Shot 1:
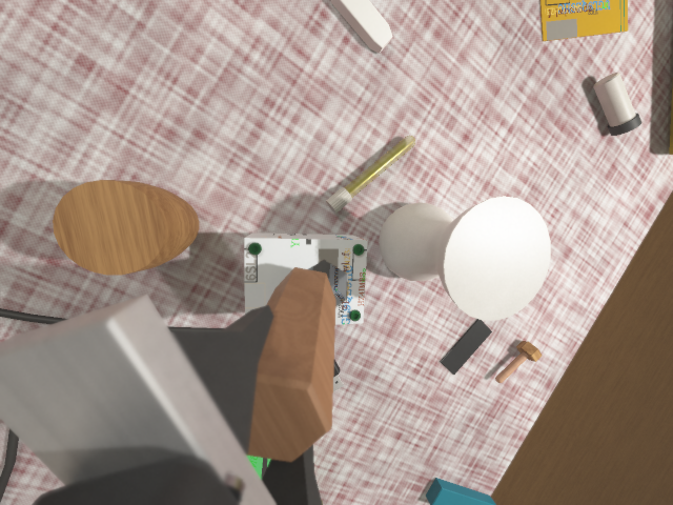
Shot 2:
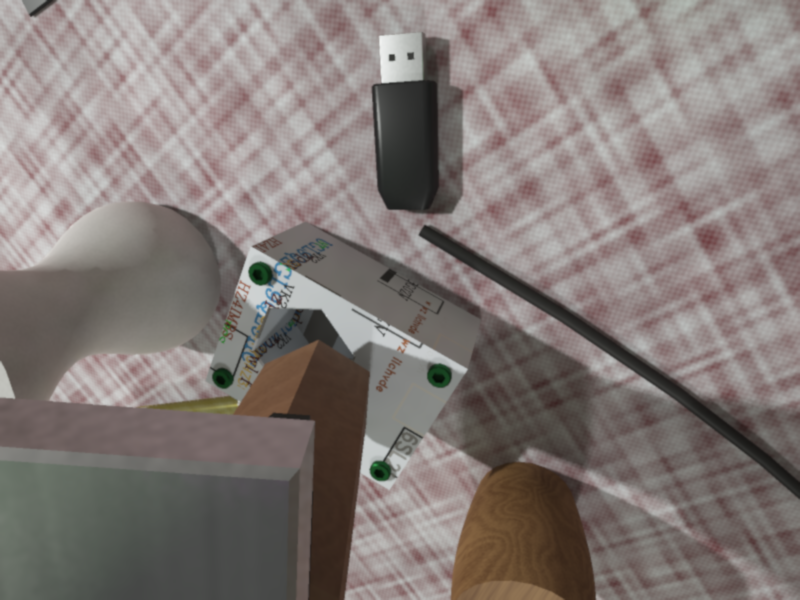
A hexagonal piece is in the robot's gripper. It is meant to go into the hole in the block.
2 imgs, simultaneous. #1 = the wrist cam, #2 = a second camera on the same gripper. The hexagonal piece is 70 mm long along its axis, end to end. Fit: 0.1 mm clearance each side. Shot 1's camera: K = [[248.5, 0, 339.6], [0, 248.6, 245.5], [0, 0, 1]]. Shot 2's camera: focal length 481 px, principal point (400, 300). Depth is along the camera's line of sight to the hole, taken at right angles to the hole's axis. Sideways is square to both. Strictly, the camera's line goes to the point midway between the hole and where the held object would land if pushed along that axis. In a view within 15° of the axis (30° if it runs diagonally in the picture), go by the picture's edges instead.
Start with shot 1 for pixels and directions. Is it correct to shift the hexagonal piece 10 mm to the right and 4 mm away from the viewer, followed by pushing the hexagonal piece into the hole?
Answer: Not yet. Tilt the hexagonal piece's rear end 15° to the right and 5° toward the viewer, pivoting on its tip. Roll it 21° clockwise, as seen from its rear end. Then make that move, and guide it straight in.
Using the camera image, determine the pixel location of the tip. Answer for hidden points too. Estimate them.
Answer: (306, 293)
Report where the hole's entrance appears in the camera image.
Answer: (323, 287)
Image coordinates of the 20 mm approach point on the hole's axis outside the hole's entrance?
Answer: (329, 299)
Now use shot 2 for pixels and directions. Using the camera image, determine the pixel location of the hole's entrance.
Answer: (301, 354)
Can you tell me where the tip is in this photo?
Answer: (317, 392)
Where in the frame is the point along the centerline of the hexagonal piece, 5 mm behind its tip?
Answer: (314, 402)
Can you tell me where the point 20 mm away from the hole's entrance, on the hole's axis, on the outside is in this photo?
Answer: (266, 389)
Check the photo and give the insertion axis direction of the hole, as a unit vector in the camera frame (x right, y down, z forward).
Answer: [0.26, -0.35, 0.90]
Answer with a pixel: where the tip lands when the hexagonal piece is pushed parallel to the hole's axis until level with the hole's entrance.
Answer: (332, 373)
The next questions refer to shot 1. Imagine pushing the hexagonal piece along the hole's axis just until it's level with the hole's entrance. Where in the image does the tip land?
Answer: (304, 287)
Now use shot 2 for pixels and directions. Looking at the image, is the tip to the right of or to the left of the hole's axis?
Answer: right
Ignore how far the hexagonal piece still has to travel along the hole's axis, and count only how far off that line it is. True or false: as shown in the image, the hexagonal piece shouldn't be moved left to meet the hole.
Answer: False
